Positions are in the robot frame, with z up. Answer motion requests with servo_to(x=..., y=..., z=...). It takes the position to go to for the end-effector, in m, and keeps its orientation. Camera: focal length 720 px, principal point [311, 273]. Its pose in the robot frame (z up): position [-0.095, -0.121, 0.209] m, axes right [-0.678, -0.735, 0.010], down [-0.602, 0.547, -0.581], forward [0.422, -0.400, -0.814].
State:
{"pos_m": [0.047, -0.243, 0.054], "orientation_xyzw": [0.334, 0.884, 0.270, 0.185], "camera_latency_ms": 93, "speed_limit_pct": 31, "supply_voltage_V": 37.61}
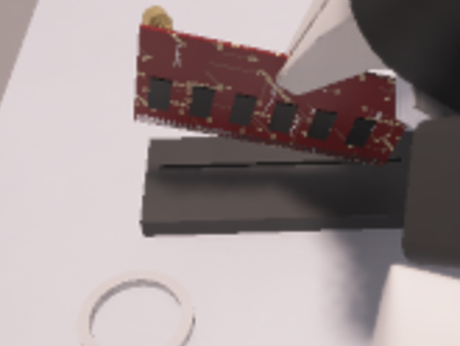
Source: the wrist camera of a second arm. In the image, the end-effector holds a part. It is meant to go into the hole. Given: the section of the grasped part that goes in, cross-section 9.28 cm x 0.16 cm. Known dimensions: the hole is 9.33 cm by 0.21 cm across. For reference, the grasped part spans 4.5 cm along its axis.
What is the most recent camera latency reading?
93 ms
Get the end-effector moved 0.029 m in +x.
servo_to(x=0.076, y=-0.243, z=0.054)
